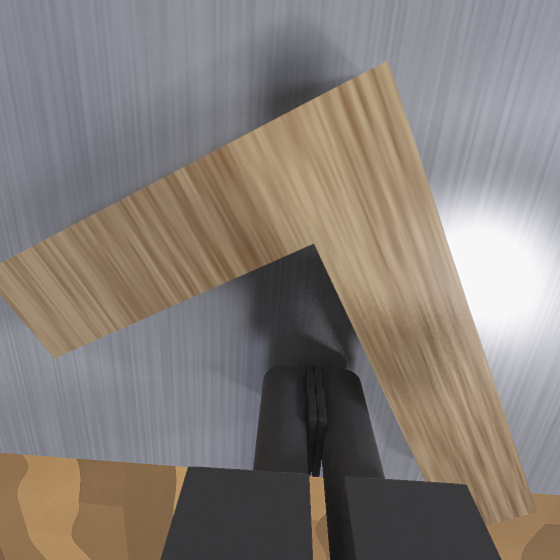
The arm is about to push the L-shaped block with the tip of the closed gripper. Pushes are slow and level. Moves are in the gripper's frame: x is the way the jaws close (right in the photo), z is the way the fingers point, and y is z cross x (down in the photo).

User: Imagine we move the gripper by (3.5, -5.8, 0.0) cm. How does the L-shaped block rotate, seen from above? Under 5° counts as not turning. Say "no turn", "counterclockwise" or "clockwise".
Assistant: counterclockwise

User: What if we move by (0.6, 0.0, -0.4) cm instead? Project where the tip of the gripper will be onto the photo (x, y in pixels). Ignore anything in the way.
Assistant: (332, 399)

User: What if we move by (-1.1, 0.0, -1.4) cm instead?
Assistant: (270, 425)
